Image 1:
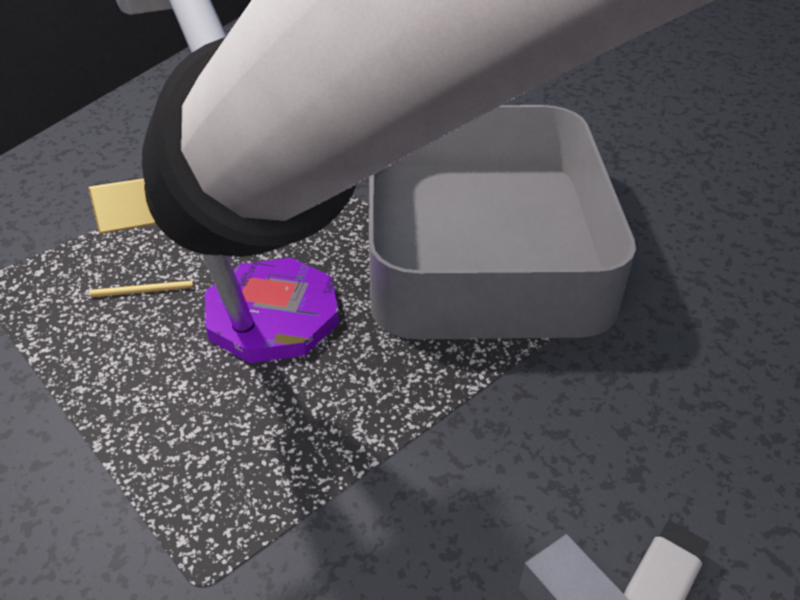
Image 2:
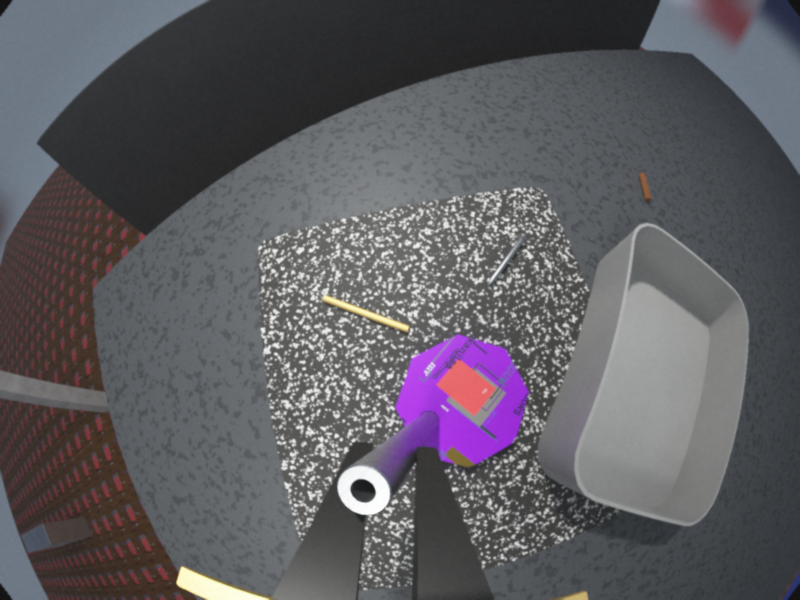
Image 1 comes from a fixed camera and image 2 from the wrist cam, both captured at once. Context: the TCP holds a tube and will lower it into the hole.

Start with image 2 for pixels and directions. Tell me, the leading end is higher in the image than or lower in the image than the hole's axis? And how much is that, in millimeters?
higher, 0.2 mm
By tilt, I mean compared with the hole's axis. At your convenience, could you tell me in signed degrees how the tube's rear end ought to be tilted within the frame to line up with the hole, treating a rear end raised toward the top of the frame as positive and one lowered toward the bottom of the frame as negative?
+3°
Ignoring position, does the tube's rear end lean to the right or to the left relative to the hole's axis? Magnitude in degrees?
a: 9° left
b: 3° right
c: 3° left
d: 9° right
a
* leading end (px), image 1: [242, 322]
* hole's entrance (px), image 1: [243, 325]
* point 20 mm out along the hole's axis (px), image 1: [239, 300]
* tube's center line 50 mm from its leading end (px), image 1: [219, 266]
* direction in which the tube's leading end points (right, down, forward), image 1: [0.11, 0.64, 0.76]
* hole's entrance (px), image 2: [428, 421]
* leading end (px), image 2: [428, 421]
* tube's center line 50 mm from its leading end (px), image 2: [416, 435]
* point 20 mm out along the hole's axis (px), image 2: [430, 424]
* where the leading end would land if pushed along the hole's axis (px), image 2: [428, 421]
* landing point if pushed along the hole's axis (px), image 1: [243, 324]
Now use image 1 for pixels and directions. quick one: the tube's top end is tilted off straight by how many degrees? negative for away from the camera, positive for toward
+5°
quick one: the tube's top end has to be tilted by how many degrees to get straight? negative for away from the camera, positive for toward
-5°
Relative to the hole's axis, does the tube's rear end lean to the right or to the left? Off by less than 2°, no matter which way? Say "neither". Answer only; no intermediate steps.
left
